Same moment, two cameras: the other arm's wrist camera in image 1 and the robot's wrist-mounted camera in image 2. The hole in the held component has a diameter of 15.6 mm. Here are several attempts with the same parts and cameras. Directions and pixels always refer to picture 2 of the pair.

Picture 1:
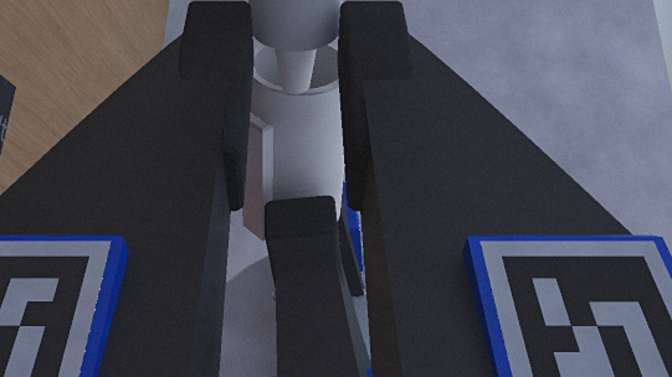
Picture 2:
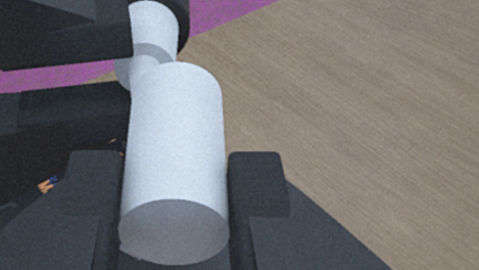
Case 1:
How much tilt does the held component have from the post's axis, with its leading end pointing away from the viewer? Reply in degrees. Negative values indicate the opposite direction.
-2

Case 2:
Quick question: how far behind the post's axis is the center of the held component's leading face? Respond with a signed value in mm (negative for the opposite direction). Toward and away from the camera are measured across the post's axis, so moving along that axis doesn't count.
-1.2

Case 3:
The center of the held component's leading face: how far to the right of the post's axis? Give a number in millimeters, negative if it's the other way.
+7.1
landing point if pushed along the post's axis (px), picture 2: [177, 97]
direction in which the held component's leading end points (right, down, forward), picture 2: [0.04, -0.77, 0.63]

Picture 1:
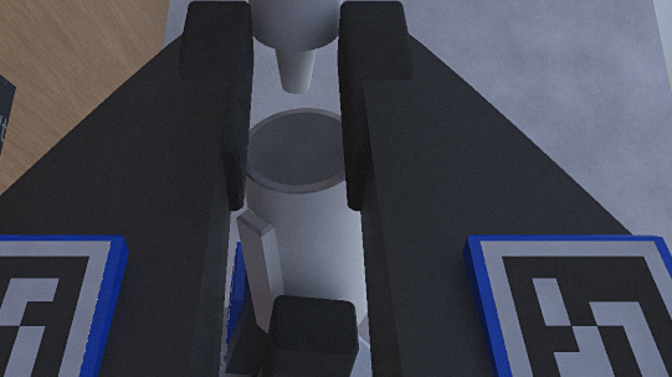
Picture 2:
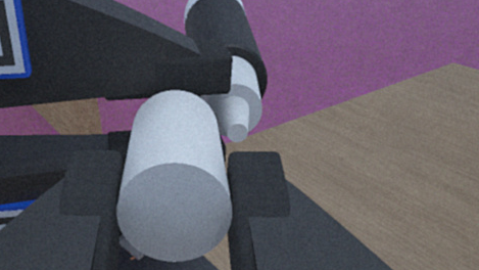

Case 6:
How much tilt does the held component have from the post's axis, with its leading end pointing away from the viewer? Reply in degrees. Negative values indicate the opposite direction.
+5

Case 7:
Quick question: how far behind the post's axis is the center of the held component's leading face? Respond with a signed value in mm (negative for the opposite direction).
-2.5

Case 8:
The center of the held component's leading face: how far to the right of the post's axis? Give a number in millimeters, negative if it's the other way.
-13.3
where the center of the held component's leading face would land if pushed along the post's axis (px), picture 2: [175, 129]
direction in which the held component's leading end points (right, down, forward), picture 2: [0.03, -0.51, 0.86]

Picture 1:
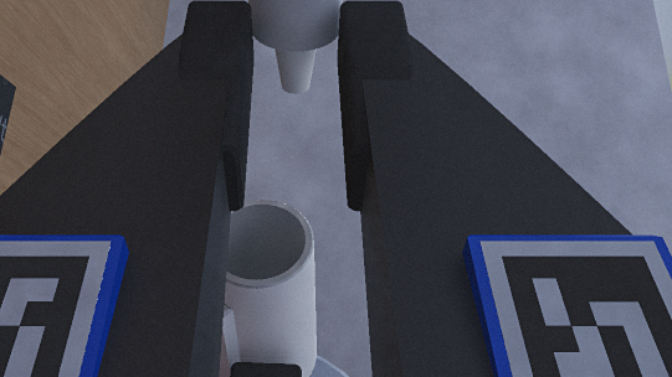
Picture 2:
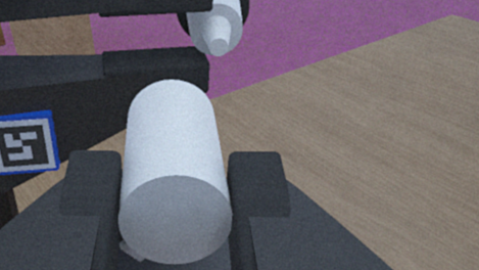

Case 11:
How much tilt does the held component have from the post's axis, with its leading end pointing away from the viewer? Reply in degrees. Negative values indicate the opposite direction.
+2

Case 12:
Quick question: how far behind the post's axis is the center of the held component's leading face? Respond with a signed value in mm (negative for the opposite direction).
+5.1

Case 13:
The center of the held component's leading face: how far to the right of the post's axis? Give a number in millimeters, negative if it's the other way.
-11.7
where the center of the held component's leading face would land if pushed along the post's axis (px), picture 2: [172, 71]
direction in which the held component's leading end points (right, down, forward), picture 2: [0.00, -0.61, 0.80]
